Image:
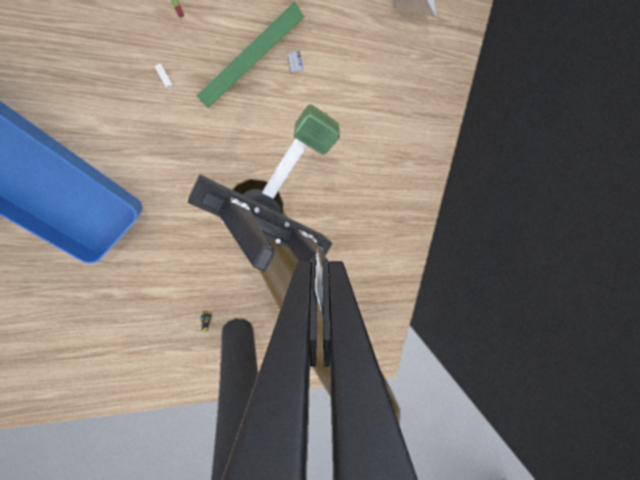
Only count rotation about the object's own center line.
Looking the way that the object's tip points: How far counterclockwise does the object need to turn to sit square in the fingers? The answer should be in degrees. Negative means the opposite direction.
-12

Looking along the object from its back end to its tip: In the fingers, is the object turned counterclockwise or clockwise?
Counterclockwise

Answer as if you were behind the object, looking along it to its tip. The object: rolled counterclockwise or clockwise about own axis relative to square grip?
Counterclockwise
